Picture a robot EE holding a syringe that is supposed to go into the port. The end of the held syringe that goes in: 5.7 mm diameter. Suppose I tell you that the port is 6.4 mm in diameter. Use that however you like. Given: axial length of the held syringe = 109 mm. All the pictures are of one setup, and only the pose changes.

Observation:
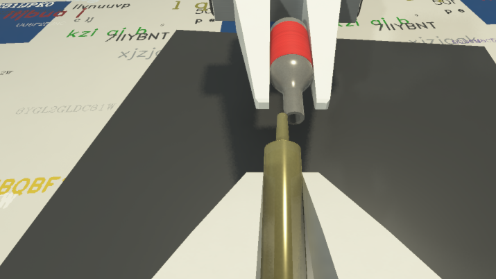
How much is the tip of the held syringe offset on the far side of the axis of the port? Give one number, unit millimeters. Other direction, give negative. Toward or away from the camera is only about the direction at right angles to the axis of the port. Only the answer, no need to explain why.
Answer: -2.5

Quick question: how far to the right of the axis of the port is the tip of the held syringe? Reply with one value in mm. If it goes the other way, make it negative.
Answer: -5.3

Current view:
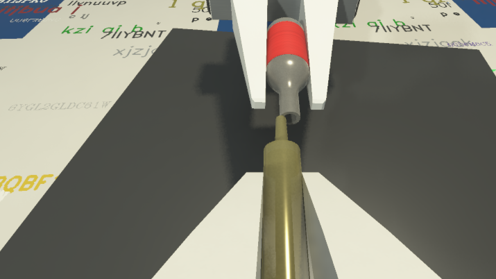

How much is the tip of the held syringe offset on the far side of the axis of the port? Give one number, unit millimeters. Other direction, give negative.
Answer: -0.2

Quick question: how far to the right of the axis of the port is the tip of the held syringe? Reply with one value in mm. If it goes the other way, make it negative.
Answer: -4.1

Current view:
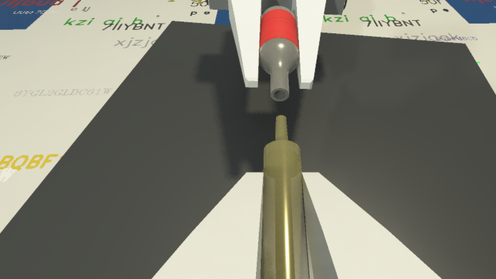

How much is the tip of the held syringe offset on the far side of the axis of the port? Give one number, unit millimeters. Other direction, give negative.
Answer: -2.3

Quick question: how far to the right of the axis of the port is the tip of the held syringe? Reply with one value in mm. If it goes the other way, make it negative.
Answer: 0.3

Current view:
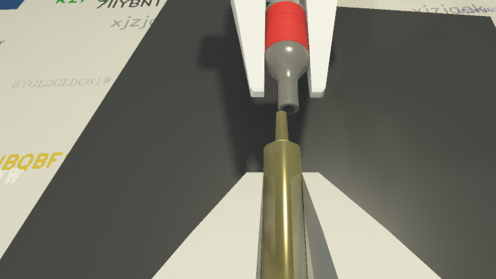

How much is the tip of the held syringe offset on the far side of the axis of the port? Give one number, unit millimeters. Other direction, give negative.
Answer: -2.1

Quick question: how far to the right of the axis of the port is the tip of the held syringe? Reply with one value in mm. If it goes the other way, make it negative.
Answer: -3.3

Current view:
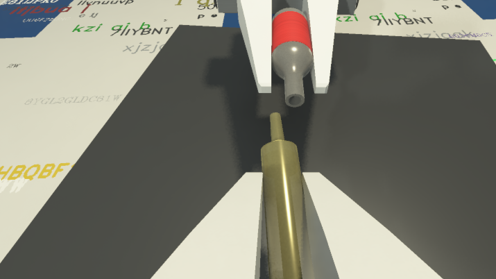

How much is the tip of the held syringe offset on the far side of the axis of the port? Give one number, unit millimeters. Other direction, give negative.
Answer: -3.5

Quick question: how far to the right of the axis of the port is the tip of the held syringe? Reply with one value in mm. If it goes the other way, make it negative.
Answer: -9.4

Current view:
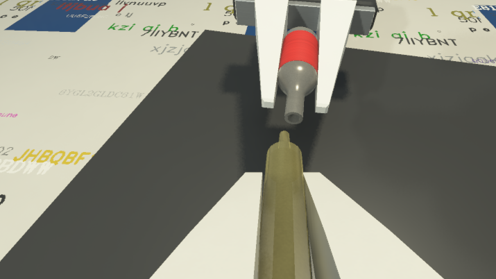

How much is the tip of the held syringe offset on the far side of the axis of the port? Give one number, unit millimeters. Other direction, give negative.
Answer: -0.1

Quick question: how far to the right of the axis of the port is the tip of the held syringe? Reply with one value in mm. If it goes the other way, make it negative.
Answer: -3.6

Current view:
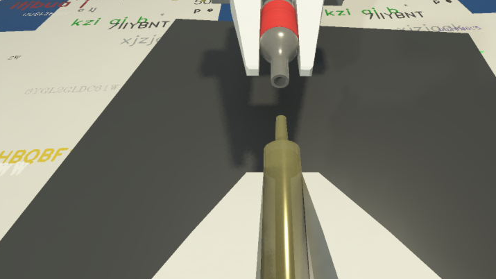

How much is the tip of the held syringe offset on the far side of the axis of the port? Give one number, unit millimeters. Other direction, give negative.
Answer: 0.0

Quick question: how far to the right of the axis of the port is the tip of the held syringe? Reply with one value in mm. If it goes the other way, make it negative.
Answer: 0.0

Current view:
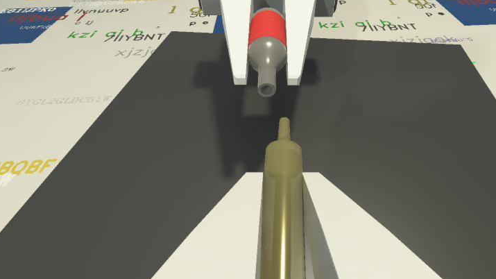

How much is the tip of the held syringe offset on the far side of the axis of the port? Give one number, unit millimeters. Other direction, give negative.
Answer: -0.1

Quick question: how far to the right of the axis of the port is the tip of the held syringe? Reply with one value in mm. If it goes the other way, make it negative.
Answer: 8.4
